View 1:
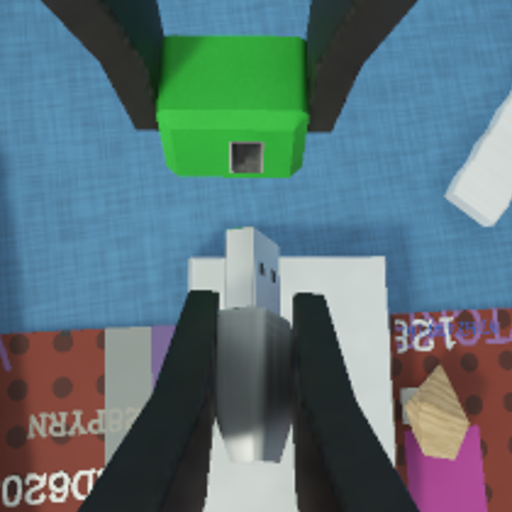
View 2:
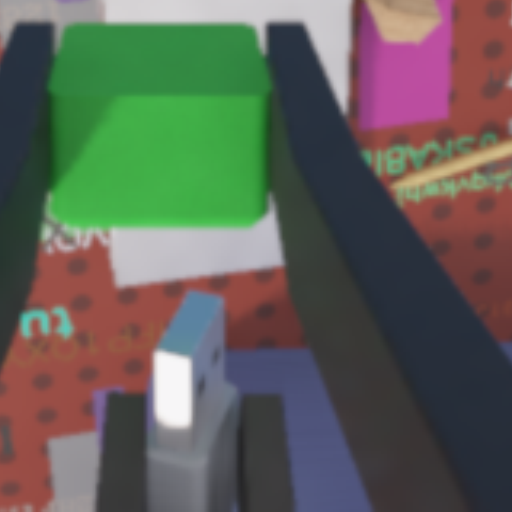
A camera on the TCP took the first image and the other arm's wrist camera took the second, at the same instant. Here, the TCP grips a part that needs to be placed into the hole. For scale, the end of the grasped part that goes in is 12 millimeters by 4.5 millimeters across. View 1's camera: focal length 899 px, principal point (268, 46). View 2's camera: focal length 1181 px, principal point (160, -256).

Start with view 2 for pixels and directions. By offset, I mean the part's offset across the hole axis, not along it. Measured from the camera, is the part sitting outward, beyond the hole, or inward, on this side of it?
Inward
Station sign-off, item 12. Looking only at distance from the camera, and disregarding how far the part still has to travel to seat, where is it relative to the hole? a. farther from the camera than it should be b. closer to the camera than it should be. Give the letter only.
b
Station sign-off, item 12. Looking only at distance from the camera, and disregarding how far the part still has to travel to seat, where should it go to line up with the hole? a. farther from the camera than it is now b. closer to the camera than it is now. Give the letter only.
a
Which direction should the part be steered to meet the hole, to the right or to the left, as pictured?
It should be steered to the left.
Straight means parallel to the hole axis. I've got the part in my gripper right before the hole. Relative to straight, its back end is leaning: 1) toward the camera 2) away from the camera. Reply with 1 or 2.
2
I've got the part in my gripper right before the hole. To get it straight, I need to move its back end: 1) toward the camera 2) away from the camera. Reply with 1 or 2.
1
